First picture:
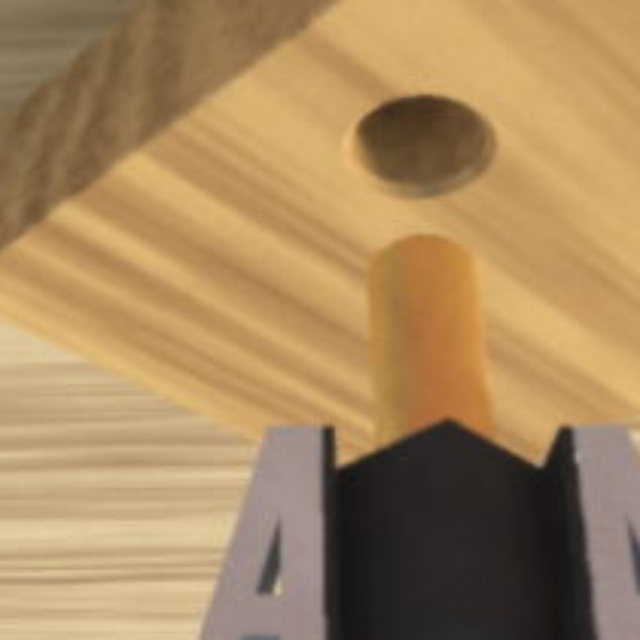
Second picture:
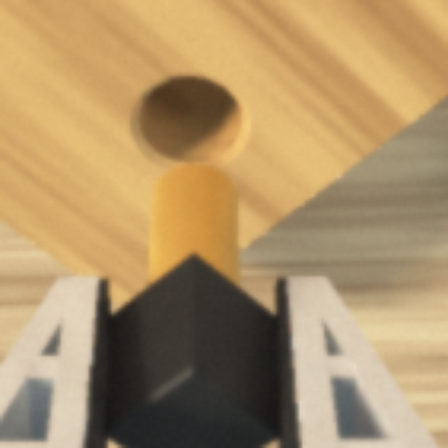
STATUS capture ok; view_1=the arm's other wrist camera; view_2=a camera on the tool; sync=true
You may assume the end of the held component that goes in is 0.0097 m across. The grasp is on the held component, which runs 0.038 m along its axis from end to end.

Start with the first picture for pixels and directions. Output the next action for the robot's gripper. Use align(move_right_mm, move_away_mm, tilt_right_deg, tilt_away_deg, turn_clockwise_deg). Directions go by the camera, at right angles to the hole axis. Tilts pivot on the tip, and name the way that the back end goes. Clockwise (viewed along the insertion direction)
align(0.5, 0.1, -1, 0, 0)

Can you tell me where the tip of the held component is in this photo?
x=420, y=258

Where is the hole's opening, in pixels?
x=419, y=149

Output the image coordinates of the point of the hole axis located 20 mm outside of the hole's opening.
x=431, y=328

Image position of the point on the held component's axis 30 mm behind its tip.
x=445, y=574

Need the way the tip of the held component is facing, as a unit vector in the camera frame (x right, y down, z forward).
[-0.01, -0.85, 0.53]

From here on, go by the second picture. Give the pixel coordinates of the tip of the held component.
x=195, y=191

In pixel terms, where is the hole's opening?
x=190, y=125

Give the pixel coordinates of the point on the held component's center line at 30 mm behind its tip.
x=192, y=378

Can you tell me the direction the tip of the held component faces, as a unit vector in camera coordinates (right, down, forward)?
[-0.01, -0.70, 0.71]

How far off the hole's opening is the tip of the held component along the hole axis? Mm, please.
12.7 mm

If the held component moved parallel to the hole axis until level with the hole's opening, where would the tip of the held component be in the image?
x=195, y=126

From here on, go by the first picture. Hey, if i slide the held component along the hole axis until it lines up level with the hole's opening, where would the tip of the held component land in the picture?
x=413, y=149
